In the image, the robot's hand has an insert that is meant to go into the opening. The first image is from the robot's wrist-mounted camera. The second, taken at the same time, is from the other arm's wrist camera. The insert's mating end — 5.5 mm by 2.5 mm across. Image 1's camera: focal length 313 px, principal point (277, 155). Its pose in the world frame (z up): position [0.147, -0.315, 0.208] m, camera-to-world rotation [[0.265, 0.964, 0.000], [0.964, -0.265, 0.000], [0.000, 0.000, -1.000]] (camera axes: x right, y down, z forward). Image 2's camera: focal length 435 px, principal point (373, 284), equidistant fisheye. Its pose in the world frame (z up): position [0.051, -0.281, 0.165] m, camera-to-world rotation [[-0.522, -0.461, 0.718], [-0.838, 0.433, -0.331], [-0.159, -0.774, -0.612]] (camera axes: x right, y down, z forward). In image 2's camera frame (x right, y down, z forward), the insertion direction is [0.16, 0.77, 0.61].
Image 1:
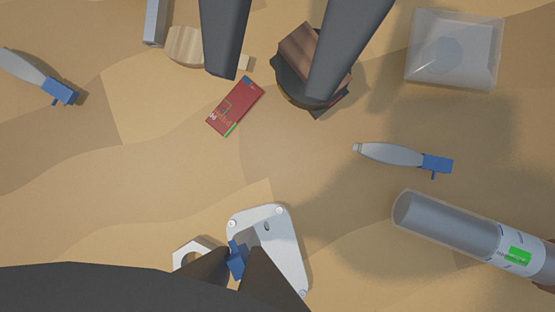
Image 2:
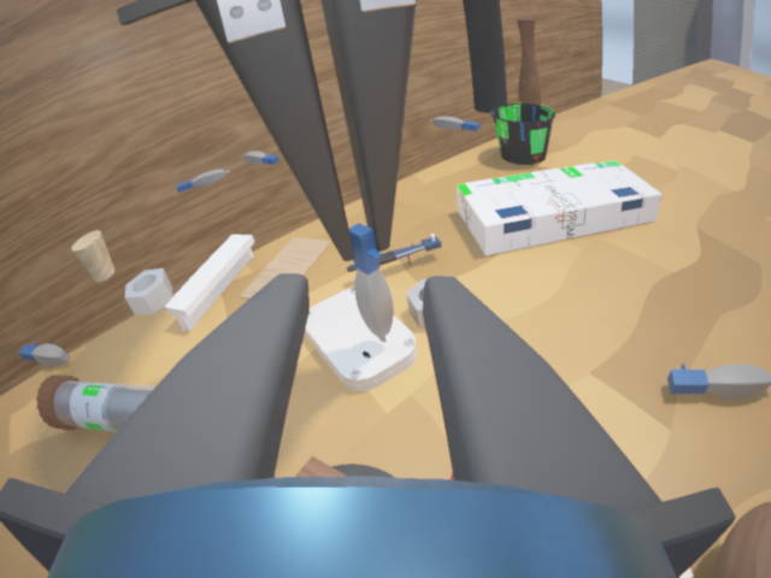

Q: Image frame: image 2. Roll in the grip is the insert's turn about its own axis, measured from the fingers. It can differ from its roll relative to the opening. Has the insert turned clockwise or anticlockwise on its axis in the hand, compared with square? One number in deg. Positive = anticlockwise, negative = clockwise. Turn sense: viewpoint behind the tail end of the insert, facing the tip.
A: +24
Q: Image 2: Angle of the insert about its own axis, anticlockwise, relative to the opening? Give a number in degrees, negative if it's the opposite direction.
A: +9
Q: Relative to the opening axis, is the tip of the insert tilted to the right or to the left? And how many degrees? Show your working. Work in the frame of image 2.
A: Tip at (382, 339)
50 mm back along its center line: (365, 256)
If it were straight, that would be at (365, 256)
The difference has a component of 0.0 px to the right
At about 2.39 px/mm, that's 0.0 / 2.39 = 0.0 mm
Its tail end leans asin(0.0 / 50) = 0° that way
=> 0°
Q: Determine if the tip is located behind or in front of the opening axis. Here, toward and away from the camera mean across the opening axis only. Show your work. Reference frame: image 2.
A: Image 2: tip at (382, 339), opening at (366, 354)
Image 1: tip at (250, 232), opening at (266, 226)
Let g be the gap along the axis, d the offset away from image 2's camera, and s the offset to the right in image 2
s ≈ 9.3 mm
In image 2 it looks 5.3 mm out along the axis: 0.69 g + 0.73 d - 0.02 s = 5.3
In image 1 it looks 5.0 mm out along the axis: 0.22 g + 0.97 d + 0.03 s = 5.0
Solving: g = 3.7 mm, d = 4.0 mm
=> Behind
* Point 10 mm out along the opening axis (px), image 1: (266, 229)
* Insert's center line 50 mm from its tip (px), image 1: (241, 258)
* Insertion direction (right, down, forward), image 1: [0.00, 0.00, 1.00]
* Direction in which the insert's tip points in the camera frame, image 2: [0.16, 0.77, 0.61]
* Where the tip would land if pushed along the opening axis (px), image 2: (383, 344)
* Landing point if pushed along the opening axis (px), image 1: (251, 230)
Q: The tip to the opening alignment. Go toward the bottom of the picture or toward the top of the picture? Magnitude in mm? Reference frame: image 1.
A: Up, 2.9 mm
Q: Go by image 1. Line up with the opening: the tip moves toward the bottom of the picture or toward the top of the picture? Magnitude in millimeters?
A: Up, 2.9 mm
